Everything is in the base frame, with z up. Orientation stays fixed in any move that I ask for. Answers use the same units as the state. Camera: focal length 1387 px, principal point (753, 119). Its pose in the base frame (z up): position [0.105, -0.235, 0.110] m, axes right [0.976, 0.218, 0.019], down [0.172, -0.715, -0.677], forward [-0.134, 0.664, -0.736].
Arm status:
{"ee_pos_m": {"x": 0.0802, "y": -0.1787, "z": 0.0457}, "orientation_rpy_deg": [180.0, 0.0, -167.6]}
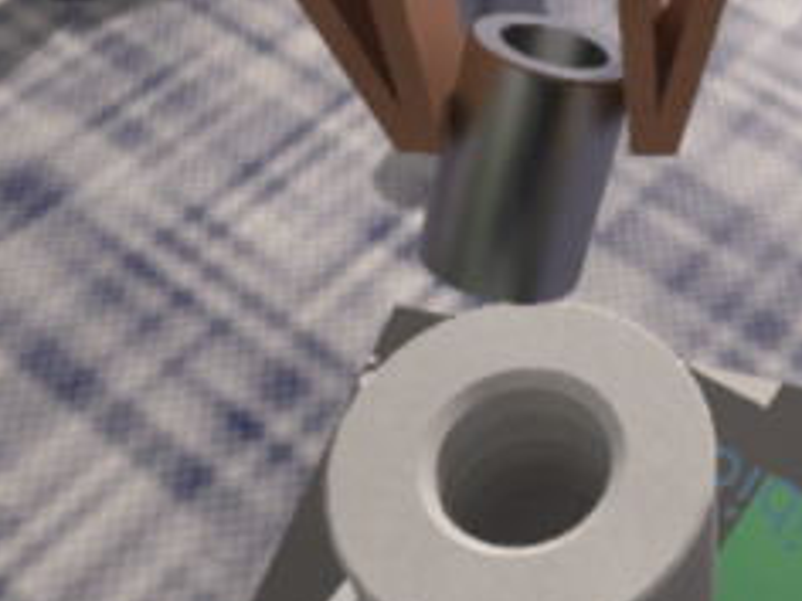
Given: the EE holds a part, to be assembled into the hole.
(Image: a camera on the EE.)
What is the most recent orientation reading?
[180.0, 0.0, -167.6]
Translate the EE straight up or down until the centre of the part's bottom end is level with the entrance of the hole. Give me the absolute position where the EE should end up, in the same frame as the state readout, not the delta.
{"x": 0.0802, "y": -0.1787, "z": 0.0290}
